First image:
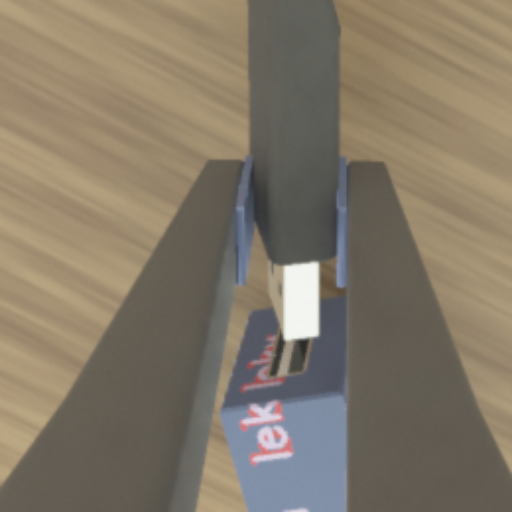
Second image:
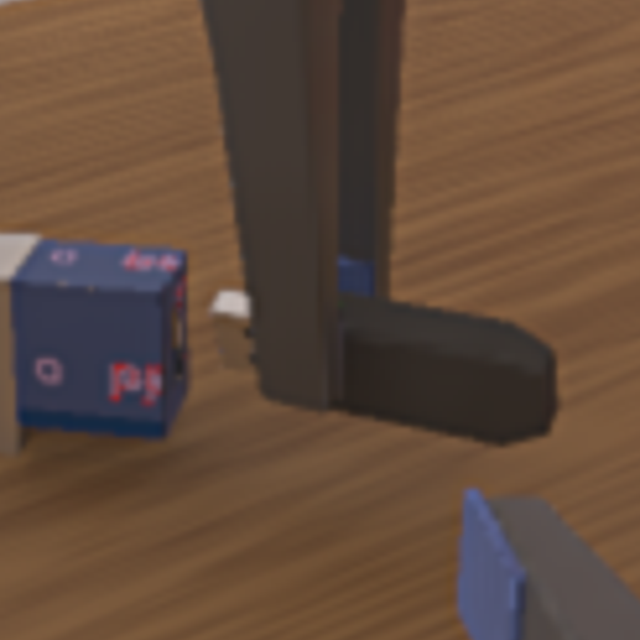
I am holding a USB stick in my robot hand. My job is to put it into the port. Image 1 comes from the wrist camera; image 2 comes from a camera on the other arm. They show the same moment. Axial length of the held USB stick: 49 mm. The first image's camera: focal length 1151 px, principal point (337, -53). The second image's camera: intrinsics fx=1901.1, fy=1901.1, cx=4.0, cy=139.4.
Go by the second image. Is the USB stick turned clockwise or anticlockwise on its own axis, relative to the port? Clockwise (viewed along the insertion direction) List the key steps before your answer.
Across its leading end, its midline runs from (216, 339) to (228, 319)
Matched to the port, that would run from (215, 334) to (228, 323)
So it's rolled about 19° anticlockwise
Final answer: Anticlockwise

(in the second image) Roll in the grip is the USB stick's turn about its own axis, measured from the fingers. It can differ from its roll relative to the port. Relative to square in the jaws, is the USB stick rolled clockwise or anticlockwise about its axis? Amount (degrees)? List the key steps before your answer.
Across its leading end, its midline runs from (216, 339) to (228, 319)
Square in the fingers, that would run from (215, 336) to (228, 322)
So it's rolled about 14° anticlockwise
Final answer: Anticlockwise, 14°

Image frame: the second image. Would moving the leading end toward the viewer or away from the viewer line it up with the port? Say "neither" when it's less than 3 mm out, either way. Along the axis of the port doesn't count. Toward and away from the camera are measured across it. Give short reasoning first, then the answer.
The second image: leading end at (222, 329), port at (176, 343)
The first image: leading end at (292, 314), port at (292, 347)
Let g be the gap along the axis, d the offset away from the second image's camera, and s the offset downward in the second image
s ≈ -2.7 mm
In the second image it looks 6.5 mm out along the axis: 0.98 g + 0.21 d = 6.5
In the first image it looks 1.3 mm across the axis (right is positive): -0.75 d + 0.66 s = 1.3
Solving: g = 7.5 mm, d = -4.1 mm
Final answer: Away

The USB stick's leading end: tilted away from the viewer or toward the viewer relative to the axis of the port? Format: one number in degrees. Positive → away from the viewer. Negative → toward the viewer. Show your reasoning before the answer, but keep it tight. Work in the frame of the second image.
If it were straight, the USB stick would be seen about 79° from end-on
It's seen about 67° from end-on
Its back end leans 79 - 67 = 12° toward the viewer, so its leading end points away from the viewer
Final answer: 12

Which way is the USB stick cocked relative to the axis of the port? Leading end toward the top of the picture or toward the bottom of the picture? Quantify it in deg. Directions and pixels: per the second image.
Up, 6°

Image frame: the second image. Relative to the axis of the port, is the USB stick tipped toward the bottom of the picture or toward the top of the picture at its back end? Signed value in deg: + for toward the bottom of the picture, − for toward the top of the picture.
6
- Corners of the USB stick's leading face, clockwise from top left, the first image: (268, 293), (300, 289), (319, 337), (284, 341)
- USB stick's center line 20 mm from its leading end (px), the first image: (292, 176)
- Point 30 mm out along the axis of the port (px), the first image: (238, 151)
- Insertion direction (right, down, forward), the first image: [0.23, 0.95, 0.22]
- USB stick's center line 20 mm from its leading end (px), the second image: (350, 354)
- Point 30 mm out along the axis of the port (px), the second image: (378, 360)
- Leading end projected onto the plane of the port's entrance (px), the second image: (172, 325)
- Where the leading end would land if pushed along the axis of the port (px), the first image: (306, 363)
